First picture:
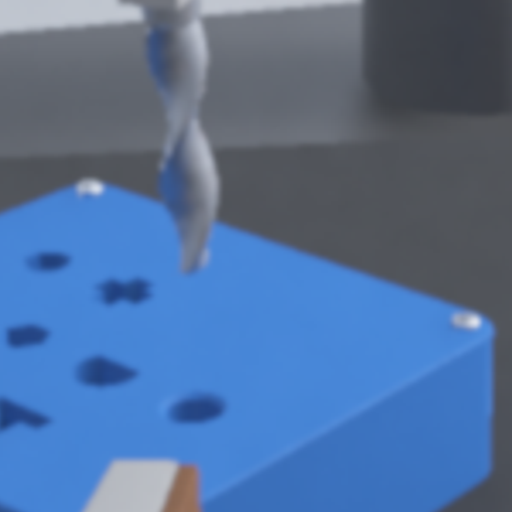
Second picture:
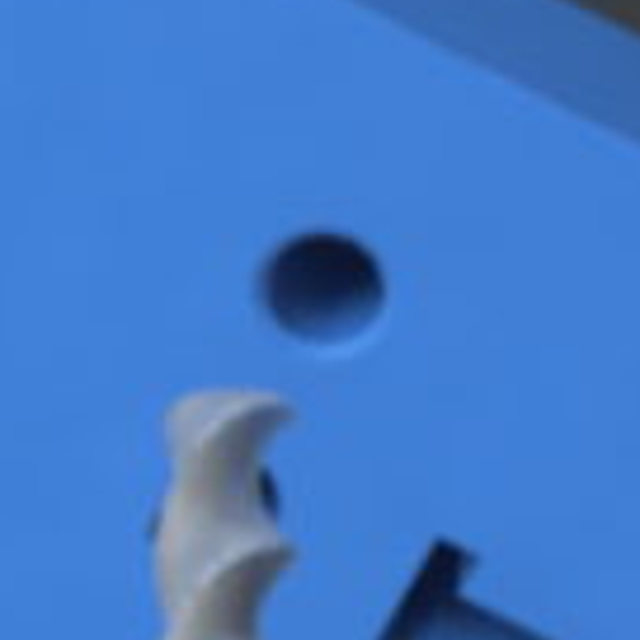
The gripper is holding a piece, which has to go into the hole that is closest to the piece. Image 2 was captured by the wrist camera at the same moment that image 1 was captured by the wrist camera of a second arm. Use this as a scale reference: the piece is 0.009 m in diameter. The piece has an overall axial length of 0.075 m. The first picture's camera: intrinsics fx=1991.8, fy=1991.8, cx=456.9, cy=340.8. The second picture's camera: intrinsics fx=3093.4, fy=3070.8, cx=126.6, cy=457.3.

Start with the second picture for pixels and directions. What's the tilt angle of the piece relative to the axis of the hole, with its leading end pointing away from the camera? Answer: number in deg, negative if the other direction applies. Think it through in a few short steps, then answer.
Leading end at [230, 415]
30 mm back along its center line: [225, 609]
If it were straight, that would be at [172, 609]
The difference has a component of 12.6 px towards the camera
At about 14.56 px/mm, that's 12.6 / 14.56 = 0.9 mm
Its back end leans asin(0.9 / 30) = 2° that way, so its leading end points away from the camera
=> +2

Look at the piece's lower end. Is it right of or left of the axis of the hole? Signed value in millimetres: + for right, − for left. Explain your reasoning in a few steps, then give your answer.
Leading end at [230, 415], hole at [323, 293]
Gap along the axis ≈ 24.1 mm
Pushed straight in, it lands at [268, 291]
Its miss has a component of 54.0 px left
Scale that way ≈ 13.15 px/mm
Offset = 54.0 / 13.15 = 4.1 mm
=> -4.1

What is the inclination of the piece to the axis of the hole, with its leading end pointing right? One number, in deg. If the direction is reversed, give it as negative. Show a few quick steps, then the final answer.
Leading end at [230, 415]
30 mm back along its center line: [225, 609]
If it were straight, that would be at [172, 609]
The difference has a component of 51.2 px right
At about 16.57 px/mm, that's 51.2 / 16.57 = 3.1 mm
Its back end leans asin(3.1 / 30) = 6° that way, so its leading end points left
=> -6

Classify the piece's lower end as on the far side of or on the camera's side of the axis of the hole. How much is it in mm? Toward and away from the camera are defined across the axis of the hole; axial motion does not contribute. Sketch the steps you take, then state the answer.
The second picture: leading end at [230, 415], hole at [323, 293]
The first picture: leading end at [194, 261], hole at [193, 407]
Let g be the gap along the axis, d the offset away from the second picture's camera, and s the offset to the right in the second picture
s ≈ -4.1 mm
In the second picture it looks 9.7 mm out along the axis: 0.37 g + 0.93 d + 0.02 s = 9.7
In the first picture it looks 23.1 mm out along the axis: 0.88 g + 0.27 d - 0.39 s = 23.1
Solving: g = 24.2 mm, d = 0.9 mm
=> Far side, 0.9 mm
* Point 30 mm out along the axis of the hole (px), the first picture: [183, 237]
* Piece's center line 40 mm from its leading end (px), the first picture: [173, 26]
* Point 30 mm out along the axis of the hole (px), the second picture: [283, 452]
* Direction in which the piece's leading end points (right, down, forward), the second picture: [0.04, -0.41, 0.91]
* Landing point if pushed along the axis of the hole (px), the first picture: [201, 395]

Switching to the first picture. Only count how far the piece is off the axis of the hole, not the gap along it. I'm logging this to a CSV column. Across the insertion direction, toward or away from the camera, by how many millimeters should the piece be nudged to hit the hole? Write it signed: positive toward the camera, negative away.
4.0

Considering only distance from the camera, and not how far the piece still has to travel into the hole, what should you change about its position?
Move it closer to the camera

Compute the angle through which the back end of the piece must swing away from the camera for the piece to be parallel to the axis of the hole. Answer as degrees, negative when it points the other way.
+6

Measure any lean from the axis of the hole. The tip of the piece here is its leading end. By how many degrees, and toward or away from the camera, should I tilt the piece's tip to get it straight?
6 degrees, toward the camera.
